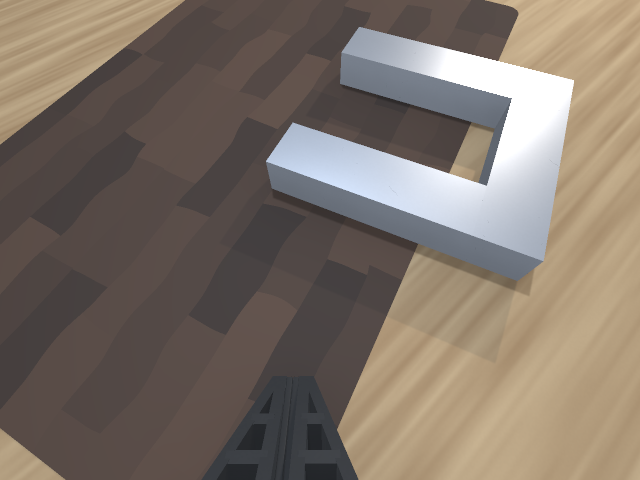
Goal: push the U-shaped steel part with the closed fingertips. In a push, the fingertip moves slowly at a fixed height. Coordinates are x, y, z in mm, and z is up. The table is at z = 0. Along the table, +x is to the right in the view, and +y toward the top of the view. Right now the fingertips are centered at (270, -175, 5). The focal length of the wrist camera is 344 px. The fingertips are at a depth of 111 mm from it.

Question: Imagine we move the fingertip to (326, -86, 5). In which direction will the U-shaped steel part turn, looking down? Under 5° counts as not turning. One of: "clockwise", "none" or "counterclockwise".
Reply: none

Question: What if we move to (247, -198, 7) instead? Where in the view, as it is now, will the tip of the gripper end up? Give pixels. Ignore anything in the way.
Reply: (210, 469)

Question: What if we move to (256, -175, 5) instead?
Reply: (253, 383)
